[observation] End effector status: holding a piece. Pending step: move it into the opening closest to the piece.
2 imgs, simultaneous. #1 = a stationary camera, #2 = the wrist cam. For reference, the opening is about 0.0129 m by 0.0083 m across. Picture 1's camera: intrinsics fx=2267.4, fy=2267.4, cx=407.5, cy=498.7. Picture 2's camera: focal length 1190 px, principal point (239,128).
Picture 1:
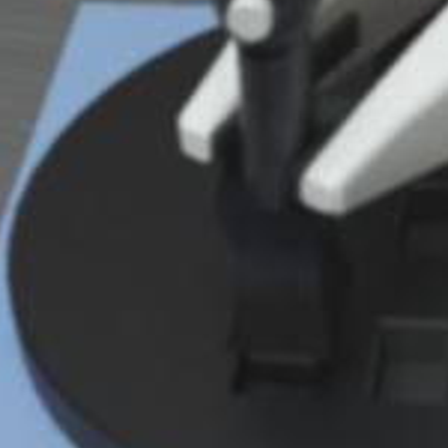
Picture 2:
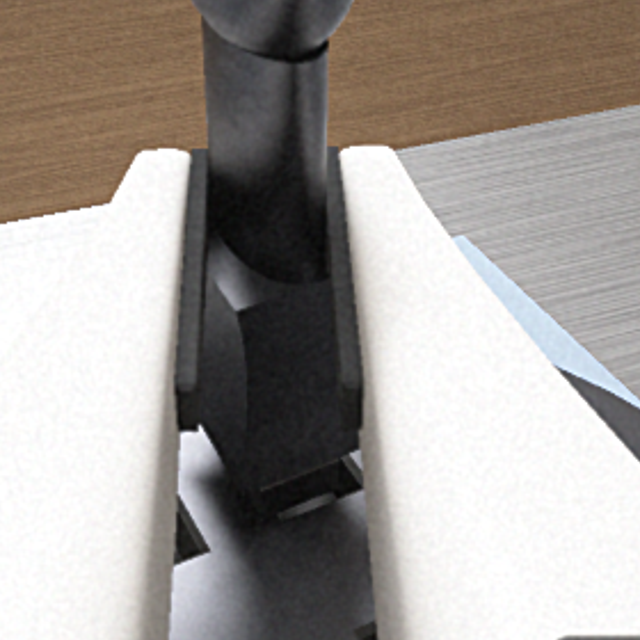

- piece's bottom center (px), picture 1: (293,351)
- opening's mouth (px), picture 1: (272,353)
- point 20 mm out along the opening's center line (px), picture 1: (256,223)
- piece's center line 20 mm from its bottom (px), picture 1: (284,220)
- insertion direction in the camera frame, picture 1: [0.04, 0.69, 0.72]
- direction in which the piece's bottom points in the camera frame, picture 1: [0.01, 0.68, 0.73]
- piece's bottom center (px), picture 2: (270,459)
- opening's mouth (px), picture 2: (291,451)
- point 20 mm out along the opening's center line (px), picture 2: (298,288)
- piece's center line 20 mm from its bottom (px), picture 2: (267,298)
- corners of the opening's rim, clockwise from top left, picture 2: (223,419), (297,393), (363,483), (285,515)
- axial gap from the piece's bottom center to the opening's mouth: 0.3 mm
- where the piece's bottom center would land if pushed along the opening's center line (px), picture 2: (270,462)
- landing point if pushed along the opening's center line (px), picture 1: (293,353)
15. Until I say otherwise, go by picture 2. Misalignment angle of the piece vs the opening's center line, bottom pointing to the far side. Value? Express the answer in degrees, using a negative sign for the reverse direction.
1
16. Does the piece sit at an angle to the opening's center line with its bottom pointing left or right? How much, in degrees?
right, 2°
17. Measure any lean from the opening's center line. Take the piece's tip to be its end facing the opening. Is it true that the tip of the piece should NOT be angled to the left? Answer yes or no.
no
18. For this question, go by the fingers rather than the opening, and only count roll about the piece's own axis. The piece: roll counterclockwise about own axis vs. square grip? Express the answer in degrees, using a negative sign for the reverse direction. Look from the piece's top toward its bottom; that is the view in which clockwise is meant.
26
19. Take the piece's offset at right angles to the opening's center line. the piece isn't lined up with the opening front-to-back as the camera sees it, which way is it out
forward, toward the camera
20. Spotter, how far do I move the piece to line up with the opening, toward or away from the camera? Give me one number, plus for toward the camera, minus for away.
-1.5 mm
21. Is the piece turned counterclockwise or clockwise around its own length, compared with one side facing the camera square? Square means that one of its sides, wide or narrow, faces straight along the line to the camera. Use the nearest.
counterclockwise
